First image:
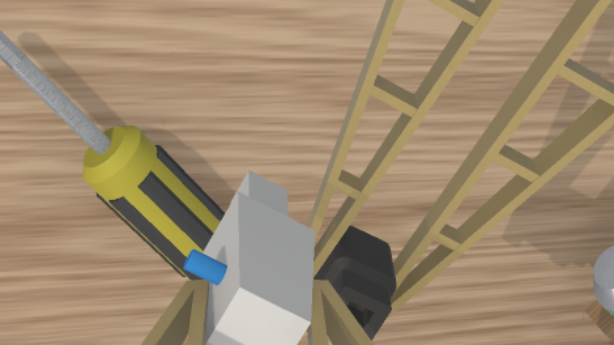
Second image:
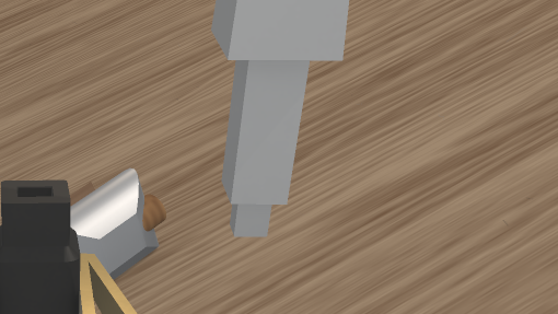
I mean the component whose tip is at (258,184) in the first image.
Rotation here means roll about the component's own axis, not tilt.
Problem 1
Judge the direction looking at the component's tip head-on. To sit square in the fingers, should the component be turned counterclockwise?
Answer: no
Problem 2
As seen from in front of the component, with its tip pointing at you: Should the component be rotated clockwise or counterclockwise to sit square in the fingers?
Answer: clockwise
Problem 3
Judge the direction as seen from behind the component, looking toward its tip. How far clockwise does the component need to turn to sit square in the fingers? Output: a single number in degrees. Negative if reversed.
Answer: -29
